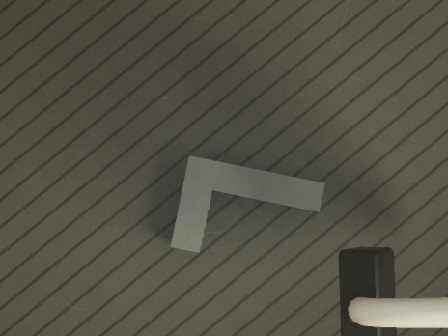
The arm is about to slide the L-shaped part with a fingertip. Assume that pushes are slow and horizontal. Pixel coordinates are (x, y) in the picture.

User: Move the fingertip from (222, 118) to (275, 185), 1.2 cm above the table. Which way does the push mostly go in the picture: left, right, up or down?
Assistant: down

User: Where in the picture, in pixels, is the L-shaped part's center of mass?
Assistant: (234, 195)

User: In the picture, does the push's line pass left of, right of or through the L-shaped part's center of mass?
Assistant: Right of it

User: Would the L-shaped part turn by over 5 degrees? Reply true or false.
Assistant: true
